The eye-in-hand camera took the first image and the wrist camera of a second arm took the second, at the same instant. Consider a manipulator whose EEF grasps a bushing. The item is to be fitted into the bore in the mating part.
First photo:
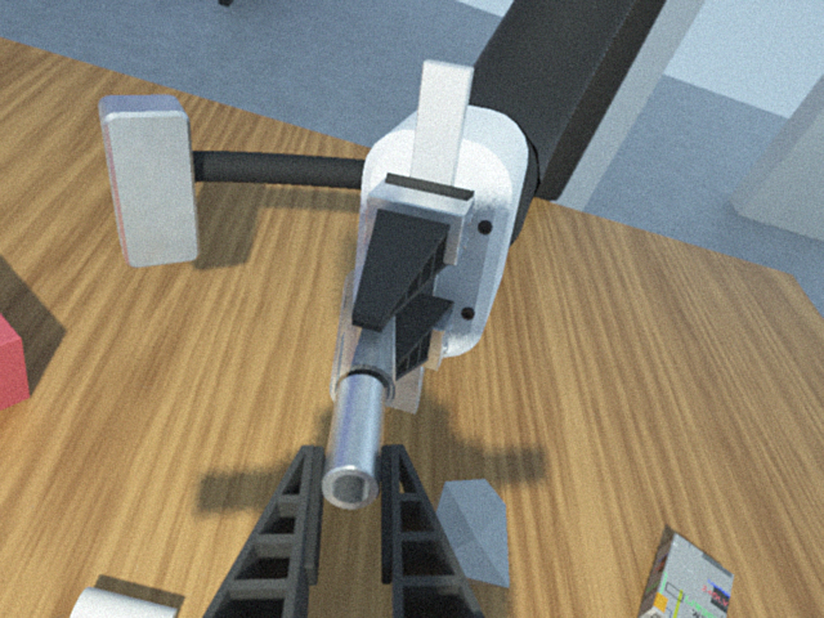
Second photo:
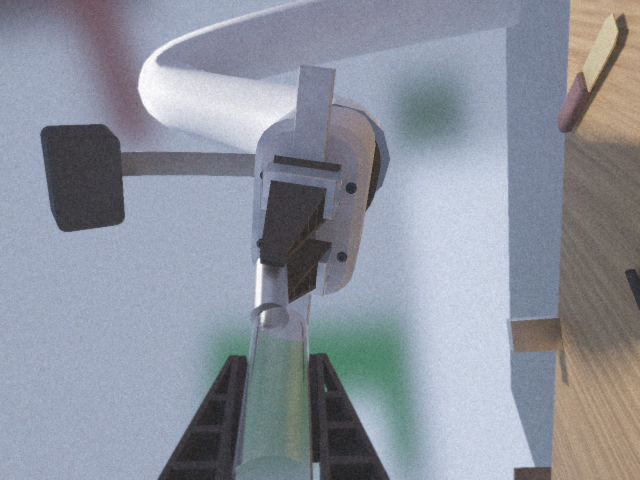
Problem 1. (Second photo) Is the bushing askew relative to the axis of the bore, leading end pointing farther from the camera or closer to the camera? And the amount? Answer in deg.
Farther, 1°

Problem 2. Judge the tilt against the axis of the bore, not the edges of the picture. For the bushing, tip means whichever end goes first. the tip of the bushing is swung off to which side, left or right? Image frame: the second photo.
right

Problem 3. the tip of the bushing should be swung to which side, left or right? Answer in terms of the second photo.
left

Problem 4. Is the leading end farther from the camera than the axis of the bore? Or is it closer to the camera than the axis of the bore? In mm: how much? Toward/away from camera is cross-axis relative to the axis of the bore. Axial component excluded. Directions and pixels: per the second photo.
Closer, 0.1 mm

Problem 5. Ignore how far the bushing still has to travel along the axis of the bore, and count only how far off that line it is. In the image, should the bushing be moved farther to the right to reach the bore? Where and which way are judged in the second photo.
Yes

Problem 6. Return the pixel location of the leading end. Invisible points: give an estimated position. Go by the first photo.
(361, 394)

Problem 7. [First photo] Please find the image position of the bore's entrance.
(362, 390)

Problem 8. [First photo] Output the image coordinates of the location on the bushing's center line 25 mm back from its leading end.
(352, 471)

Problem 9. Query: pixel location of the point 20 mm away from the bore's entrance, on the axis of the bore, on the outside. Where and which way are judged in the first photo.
(358, 449)

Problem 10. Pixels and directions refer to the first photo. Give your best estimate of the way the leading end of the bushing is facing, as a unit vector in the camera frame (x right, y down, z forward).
[0.00, -0.50, 0.86]

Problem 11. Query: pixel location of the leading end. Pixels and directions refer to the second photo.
(269, 318)

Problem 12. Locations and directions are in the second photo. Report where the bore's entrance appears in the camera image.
(280, 330)

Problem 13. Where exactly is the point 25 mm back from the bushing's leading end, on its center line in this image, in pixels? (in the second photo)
(270, 275)

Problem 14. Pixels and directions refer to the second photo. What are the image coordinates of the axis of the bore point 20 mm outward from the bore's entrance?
(282, 293)

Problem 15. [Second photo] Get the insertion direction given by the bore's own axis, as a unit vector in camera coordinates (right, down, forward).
[0.04, 0.44, -0.90]

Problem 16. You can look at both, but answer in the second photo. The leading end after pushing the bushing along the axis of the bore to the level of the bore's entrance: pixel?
(268, 329)

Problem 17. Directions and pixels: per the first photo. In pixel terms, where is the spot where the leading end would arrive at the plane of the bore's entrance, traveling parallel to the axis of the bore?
(362, 379)

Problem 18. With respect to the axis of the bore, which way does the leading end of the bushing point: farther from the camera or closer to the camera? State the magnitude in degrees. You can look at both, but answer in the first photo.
Farther, 2°

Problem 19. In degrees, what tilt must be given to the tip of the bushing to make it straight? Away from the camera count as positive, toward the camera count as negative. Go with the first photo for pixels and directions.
-2°
